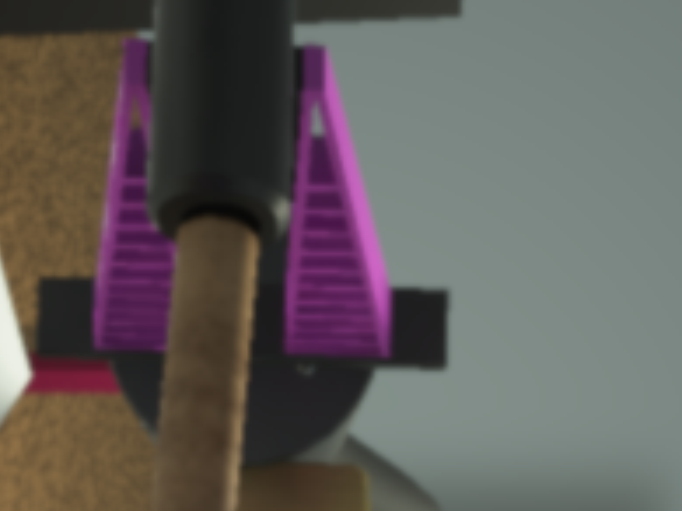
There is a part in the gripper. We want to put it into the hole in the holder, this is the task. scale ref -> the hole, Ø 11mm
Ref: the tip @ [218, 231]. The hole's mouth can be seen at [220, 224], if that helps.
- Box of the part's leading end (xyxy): [187, 215, 249, 247]
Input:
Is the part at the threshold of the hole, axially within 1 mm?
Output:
Yes
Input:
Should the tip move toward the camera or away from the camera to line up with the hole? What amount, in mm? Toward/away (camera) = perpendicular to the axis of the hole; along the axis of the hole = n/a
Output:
Toward, 1 mm
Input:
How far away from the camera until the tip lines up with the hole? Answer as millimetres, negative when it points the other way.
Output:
-1
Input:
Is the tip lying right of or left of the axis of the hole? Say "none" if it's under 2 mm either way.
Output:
none
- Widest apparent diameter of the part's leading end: 62 px
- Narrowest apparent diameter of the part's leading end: 31 px
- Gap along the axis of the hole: 0 mm
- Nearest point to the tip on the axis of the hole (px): [220, 226]
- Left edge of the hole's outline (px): [179, 221]
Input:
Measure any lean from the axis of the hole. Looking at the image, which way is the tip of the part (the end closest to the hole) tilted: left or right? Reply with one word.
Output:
right
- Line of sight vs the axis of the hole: 61.8 deg
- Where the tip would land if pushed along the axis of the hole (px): [218, 229]
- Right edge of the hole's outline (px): [261, 226]
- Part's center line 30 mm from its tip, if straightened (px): [210, 447]
